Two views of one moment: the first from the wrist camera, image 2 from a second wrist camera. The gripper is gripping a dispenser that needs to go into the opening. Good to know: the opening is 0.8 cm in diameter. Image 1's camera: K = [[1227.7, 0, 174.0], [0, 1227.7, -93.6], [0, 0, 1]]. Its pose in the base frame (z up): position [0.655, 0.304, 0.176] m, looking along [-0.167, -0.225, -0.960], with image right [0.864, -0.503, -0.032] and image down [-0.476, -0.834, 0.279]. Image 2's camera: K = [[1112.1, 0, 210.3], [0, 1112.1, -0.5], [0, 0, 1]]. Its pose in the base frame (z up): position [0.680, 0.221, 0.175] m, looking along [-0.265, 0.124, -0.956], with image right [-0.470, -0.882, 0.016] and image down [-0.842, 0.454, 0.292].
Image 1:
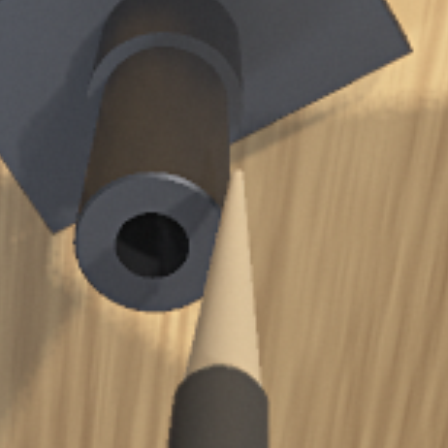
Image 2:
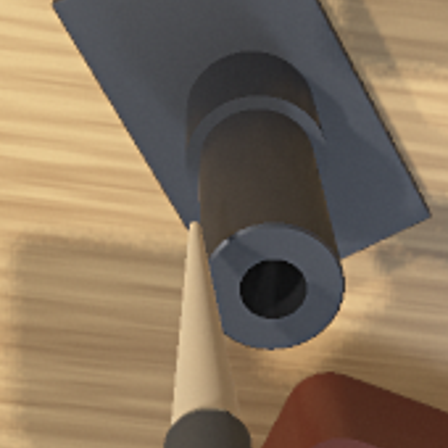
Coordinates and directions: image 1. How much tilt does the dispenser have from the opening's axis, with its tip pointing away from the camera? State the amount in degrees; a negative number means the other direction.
-2
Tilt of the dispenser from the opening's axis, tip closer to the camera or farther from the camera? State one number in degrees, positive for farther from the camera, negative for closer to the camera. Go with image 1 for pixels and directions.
-2
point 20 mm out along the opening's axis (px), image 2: [287, 397]
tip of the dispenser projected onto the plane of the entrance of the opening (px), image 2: [194, 219]
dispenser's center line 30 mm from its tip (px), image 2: [205, 409]
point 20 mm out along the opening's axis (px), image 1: [141, 365]
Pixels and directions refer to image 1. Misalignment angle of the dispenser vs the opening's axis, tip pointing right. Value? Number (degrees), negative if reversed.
3
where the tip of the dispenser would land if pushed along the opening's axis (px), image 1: [236, 166]
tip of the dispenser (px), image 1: [237, 174]
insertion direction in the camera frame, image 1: [0.03, -0.28, 0.96]
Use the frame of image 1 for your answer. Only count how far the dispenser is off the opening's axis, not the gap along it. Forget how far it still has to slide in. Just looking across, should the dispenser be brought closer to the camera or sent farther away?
farther away
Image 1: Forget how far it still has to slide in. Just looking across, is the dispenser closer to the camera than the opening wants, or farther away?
closer
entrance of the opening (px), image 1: [152, 245]
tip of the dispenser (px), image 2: [194, 226]
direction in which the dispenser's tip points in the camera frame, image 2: [-0.04, -0.34, 0.94]
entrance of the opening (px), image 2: [273, 289]
